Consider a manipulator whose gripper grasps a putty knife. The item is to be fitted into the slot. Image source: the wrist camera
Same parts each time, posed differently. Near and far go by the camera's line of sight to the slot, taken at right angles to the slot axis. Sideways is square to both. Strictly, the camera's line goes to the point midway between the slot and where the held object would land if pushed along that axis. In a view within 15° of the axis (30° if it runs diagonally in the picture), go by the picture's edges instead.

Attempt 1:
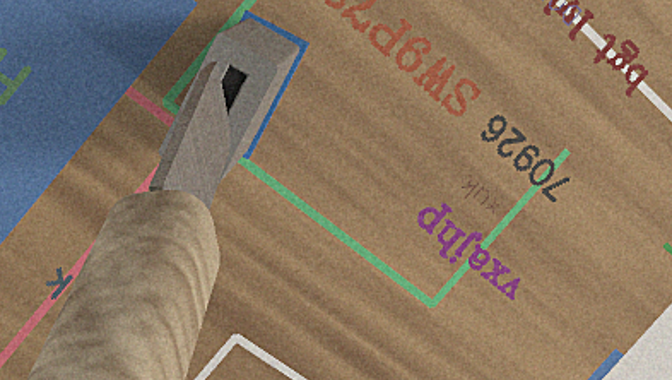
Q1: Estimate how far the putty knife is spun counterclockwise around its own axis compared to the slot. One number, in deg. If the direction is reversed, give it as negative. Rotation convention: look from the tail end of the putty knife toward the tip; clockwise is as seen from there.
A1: 35
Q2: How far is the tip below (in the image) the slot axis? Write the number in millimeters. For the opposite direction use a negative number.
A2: -3.2
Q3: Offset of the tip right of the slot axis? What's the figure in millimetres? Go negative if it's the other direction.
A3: 1.9
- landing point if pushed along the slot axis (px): (226, 92)
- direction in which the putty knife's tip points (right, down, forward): [-0.06, -0.52, 0.85]
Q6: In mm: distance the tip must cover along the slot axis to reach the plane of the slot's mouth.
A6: Can't tell exactly when looking along the axis: roughly 0 to 12 mm. A side view would help.

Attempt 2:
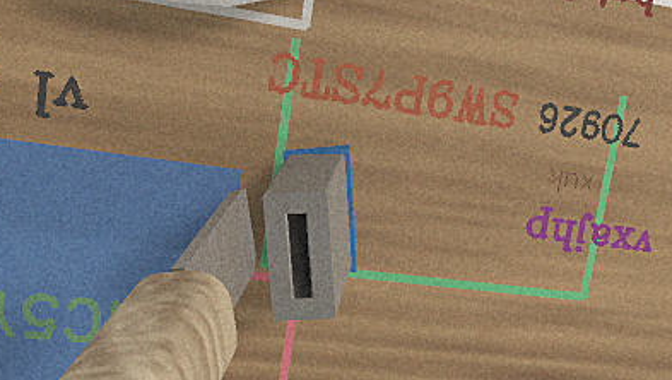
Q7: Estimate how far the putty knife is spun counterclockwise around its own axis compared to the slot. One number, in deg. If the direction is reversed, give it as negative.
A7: 4
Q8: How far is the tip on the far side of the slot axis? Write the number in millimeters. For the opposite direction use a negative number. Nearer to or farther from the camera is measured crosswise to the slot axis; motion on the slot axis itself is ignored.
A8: -3.5
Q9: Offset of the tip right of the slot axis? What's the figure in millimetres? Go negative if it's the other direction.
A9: -11.3
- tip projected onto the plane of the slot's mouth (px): (254, 212)
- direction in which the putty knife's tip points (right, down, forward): [-0.04, -0.36, 0.93]
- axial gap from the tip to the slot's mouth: 8.5 mm
